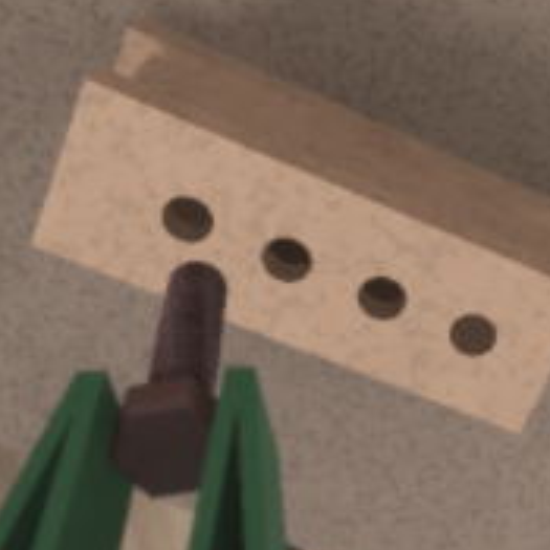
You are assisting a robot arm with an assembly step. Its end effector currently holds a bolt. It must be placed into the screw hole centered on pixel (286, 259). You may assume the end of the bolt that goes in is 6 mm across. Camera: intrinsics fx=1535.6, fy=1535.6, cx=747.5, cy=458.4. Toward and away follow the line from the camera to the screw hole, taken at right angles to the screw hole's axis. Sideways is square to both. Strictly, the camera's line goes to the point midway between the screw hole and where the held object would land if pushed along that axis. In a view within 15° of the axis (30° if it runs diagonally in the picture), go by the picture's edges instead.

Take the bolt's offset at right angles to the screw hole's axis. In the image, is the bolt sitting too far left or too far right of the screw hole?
Left
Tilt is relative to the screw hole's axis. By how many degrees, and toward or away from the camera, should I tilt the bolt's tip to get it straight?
4 degrees, toward the camera.
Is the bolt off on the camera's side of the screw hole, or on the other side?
the camera's side
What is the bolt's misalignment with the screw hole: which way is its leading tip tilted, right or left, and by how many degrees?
Left, 6 degrees
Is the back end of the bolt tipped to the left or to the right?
right
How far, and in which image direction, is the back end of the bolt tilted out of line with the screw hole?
6° to the right
